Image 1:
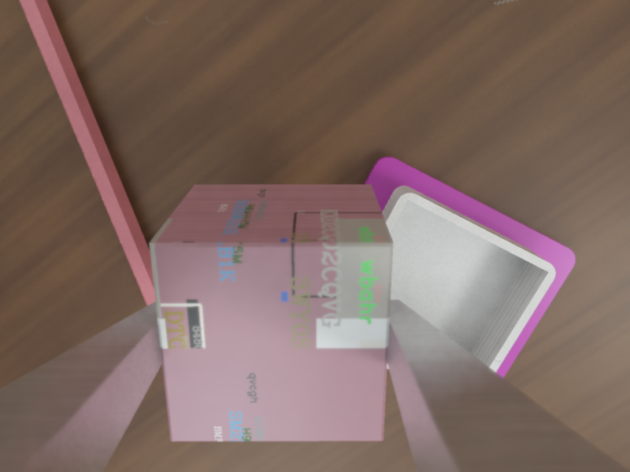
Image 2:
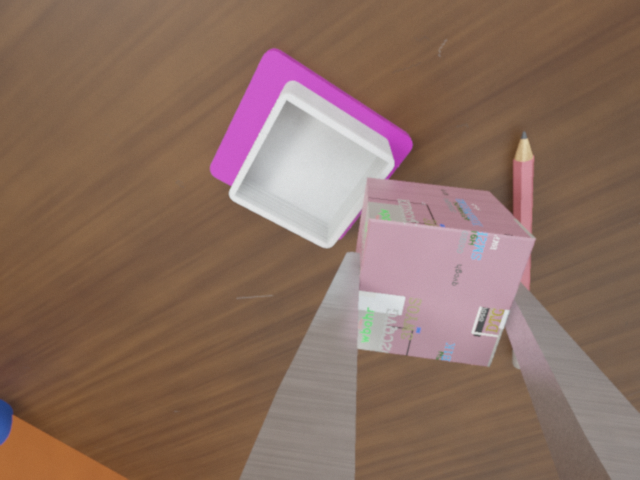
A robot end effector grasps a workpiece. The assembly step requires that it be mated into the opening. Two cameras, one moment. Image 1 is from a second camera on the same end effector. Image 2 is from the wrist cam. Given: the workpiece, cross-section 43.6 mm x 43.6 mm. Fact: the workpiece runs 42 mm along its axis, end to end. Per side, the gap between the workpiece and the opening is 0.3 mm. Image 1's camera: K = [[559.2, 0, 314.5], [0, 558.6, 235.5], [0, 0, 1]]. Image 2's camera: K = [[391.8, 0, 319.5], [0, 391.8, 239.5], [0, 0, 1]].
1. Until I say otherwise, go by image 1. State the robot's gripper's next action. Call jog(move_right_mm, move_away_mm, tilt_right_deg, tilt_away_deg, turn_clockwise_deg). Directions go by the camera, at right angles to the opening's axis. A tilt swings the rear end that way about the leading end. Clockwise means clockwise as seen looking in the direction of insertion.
jog(41.1, 17.8, -3, -9, 27)
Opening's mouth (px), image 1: (439,303)
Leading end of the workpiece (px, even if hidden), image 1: (284,264)
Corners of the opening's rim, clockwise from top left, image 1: (407,199), (548,272), (468,400), (334,333)
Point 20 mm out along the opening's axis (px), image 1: (451,328)
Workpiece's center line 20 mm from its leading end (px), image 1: (280,299)
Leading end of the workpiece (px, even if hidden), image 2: (415,238)
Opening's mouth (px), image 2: (309,179)
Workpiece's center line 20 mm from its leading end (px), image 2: (423,263)
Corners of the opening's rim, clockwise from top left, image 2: (286,99), (389,163), (327,244), (234,195)
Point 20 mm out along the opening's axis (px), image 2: (305,204)
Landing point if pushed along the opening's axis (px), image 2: (410,219)
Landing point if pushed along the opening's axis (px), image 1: (290,253)
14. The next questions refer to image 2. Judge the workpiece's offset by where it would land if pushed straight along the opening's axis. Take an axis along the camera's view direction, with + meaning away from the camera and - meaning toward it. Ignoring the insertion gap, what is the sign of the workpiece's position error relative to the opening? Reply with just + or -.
+
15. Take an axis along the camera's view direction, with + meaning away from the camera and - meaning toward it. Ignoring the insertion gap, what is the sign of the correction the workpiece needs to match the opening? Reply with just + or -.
-
